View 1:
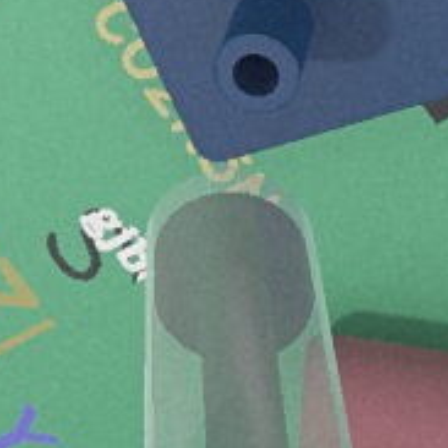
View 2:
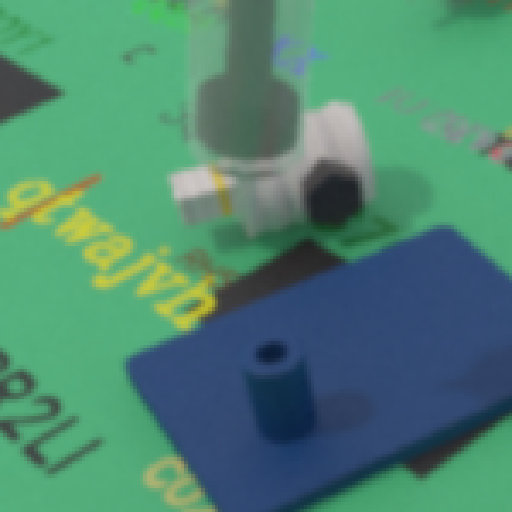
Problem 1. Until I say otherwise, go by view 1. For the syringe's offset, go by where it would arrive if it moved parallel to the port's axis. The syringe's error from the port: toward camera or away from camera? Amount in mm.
Toward camera, 1.2 mm.

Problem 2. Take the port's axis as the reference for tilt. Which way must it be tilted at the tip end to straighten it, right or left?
right

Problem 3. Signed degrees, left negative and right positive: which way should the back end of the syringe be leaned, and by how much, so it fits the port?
-12°

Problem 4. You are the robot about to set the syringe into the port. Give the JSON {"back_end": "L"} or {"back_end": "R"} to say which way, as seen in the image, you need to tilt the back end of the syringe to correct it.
{"back_end": "L"}
